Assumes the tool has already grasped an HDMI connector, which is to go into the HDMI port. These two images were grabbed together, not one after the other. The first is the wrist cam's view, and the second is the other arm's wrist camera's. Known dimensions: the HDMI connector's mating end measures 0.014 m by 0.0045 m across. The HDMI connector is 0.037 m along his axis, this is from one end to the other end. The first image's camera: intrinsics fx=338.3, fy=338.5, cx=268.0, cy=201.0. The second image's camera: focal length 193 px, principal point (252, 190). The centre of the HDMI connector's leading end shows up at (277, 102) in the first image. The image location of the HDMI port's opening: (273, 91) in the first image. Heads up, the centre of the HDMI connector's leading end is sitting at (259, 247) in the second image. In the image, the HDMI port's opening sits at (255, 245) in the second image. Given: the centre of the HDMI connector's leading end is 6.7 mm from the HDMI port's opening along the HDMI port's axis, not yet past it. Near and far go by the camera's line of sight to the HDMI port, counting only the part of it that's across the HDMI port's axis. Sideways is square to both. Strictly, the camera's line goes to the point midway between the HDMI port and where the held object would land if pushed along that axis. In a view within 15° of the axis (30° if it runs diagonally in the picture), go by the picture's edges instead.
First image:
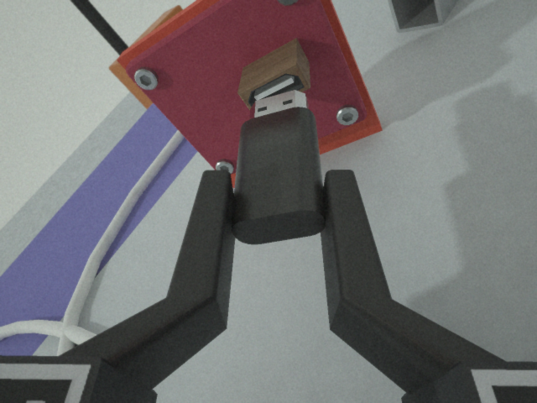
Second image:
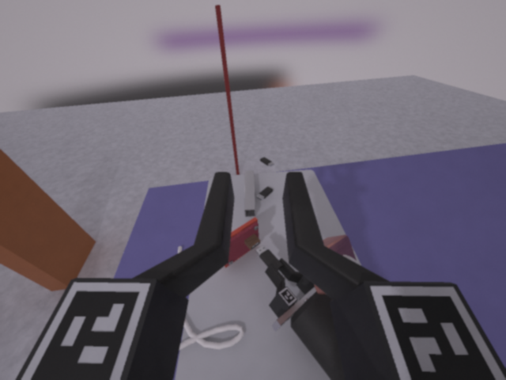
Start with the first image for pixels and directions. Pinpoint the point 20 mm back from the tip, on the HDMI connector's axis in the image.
(277, 160)
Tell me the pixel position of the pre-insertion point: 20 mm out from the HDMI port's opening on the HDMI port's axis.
(269, 139)
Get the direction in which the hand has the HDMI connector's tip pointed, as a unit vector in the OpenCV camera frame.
[0.02, -0.79, 0.62]
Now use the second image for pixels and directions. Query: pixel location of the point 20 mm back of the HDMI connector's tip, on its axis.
(269, 259)
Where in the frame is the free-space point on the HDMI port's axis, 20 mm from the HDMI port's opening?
(265, 255)
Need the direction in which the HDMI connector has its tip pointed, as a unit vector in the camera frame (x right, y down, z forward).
[-0.62, -0.56, 0.55]
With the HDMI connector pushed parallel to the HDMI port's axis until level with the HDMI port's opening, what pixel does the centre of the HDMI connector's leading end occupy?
(256, 244)
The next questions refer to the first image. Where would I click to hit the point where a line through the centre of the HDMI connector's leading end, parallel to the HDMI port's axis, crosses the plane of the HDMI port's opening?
(278, 88)
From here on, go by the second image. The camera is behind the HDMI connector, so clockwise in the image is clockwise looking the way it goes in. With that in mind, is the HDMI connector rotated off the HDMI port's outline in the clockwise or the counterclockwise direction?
It's rotated off in the clockwise direction.
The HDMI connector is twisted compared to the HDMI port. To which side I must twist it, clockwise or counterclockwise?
Counterclockwise
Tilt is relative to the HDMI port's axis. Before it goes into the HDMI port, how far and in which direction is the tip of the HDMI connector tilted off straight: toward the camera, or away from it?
4.1° toward the camera
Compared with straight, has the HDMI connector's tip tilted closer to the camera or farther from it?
Closer to the camera.
